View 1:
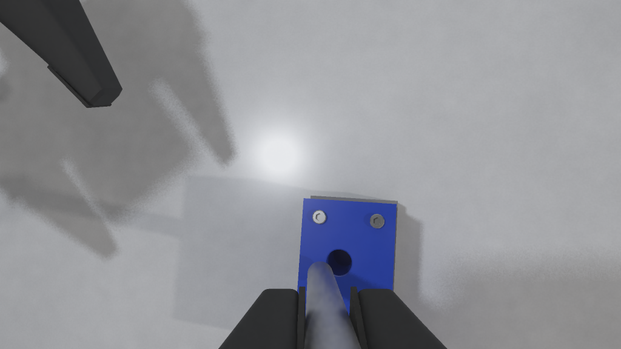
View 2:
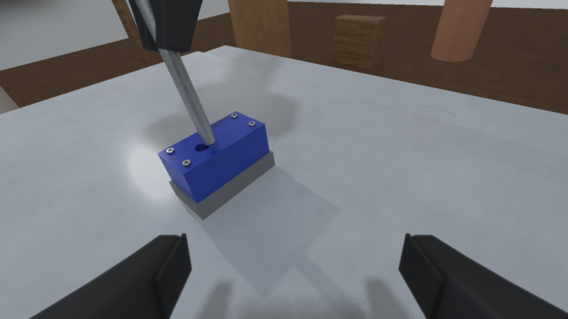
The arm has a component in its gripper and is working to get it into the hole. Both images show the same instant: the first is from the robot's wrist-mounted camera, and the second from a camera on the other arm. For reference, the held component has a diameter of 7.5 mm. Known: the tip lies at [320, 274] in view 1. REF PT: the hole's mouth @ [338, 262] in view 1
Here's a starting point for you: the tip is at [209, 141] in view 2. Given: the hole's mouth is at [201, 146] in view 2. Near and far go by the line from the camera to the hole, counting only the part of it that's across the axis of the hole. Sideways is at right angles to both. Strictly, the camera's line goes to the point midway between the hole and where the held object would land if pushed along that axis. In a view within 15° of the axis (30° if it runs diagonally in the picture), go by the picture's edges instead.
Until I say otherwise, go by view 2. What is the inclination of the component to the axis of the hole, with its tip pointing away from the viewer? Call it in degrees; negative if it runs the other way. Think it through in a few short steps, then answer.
Tip at [209, 141]
50 mm back along its center line: [165, 44]
If it were straight, that would be at [175, 44]
The difference has a component of 4.0 px away from the viewer
At about 0.54 px/mm, that's 4.0 / 0.54 = 7.4 mm
Its back end leans asin(7.4 / 50) = 9° that way, so its tip points toward the viewer
So: -9

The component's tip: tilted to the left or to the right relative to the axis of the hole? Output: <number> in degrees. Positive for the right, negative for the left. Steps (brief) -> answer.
Tip at [209, 141]
50 mm back along its center line: [165, 44]
If it were straight, that would be at [175, 44]
The difference has a component of 9.6 px to the left
At about 2.47 px/mm, that's 9.6 / 2.47 = 3.9 mm
Its back end leans asin(3.9 / 50) = 4° that way, so its tip points to the right
So: 4

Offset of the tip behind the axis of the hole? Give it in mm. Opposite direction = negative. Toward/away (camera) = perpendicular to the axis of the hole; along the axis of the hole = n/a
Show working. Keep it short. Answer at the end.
Tip at [209, 141], hole at [201, 146]
Gap along the axis ≈ 3.9 mm
Pushed straight in, it lands at [211, 147]
Its miss has a component of 3.3 px toward the viewer
Scale that way ≈ 0.98 px/mm
Offset = 3.3 / 0.98 = 3.4 mm
So: -3.4

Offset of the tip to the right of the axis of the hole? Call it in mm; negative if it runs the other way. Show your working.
Tip at [209, 141], hole at [201, 146]
Gap along the axis ≈ 3.9 mm
Pushed straight in, it lands at [211, 147]
Its miss has a component of 9.2 px to the right
Scale that way ≈ 1.86 px/mm
Offset = 9.2 / 1.86 = 4.9 mm
So: 4.9

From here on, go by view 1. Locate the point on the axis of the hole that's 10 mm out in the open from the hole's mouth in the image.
[335, 267]

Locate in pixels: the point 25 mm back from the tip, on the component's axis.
[322, 292]

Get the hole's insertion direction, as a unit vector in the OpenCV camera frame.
[0.17, 0.10, 0.98]

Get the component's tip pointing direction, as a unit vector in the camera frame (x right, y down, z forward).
[0.00, 0.10, 1.00]

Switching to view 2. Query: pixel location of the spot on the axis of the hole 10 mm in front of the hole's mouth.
[196, 131]

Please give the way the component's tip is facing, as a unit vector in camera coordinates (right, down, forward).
[0.22, 0.81, 0.54]

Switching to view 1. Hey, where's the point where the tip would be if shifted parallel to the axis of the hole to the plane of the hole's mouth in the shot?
[321, 272]

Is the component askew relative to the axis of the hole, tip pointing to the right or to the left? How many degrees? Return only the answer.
left, 10°

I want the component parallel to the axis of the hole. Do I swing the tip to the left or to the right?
right
